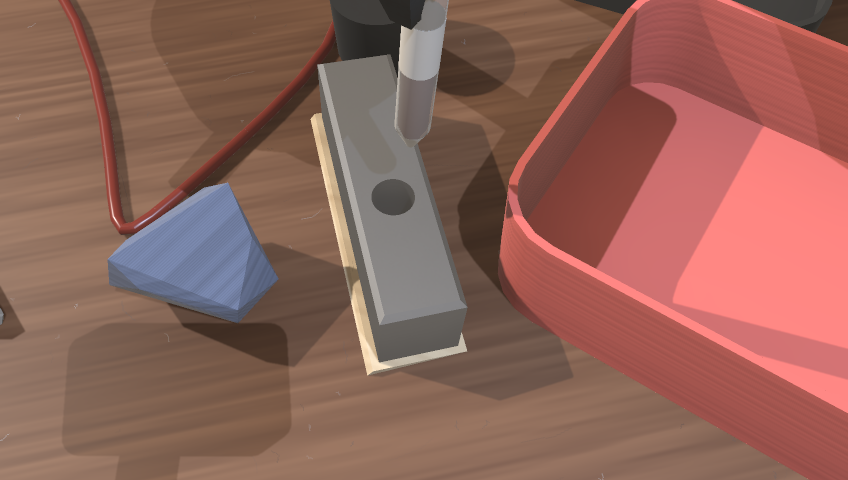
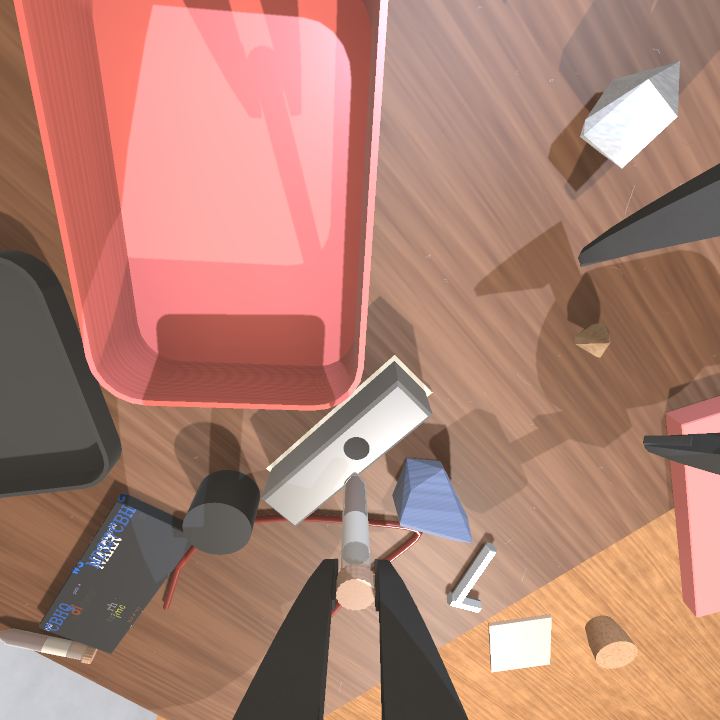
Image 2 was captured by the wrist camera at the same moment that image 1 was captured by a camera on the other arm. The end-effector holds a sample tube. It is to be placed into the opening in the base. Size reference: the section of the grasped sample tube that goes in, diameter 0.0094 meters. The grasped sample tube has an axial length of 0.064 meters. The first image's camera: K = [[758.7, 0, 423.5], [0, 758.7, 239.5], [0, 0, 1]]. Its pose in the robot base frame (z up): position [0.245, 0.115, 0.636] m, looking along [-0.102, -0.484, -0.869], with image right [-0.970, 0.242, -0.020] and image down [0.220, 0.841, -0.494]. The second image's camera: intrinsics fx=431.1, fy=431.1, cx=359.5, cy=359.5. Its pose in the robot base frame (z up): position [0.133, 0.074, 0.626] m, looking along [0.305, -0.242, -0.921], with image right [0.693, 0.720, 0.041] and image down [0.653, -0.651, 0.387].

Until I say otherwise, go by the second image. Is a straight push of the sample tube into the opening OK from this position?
Not yet. Tilt the sample tube's back end 2° to the far side, pivoting on its tip. Move the sample tube 4.6 mm to the far side. Then guide it straight in.
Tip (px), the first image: (410, 143)
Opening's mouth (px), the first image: (393, 196)
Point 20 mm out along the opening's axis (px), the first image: (394, 157)
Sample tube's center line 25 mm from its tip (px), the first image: (417, 83)
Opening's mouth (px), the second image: (356, 448)
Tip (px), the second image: (354, 474)
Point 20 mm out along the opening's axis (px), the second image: (355, 471)
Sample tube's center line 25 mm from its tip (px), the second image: (355, 510)
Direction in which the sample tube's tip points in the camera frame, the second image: [-0.02, -0.29, 0.96]
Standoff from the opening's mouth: 29.2 mm
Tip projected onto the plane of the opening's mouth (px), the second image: (356, 440)
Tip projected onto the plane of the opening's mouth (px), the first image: (406, 203)
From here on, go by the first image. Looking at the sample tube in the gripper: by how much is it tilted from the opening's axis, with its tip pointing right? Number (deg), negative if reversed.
-1
